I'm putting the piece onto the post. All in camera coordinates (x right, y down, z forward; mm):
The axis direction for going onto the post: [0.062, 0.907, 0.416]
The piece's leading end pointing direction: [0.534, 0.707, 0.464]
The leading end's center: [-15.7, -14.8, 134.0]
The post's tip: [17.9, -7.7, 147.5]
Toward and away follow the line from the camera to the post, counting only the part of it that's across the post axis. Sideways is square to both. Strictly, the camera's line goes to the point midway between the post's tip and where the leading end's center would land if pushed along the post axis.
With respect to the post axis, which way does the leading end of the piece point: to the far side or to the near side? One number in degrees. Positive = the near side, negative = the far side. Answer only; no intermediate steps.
-8
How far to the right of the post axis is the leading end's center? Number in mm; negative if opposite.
-33
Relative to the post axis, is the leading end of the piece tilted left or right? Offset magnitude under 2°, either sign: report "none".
right
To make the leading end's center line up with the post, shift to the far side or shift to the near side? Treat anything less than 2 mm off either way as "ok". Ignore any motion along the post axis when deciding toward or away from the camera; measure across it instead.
far side
